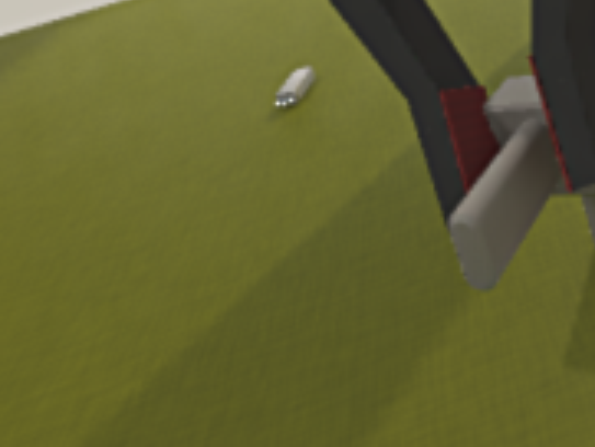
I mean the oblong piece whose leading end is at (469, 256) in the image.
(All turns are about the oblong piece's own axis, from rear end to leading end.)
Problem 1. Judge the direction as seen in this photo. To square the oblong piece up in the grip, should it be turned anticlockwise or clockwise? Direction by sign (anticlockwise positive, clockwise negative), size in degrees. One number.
13
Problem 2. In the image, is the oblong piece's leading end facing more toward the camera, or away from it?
Toward
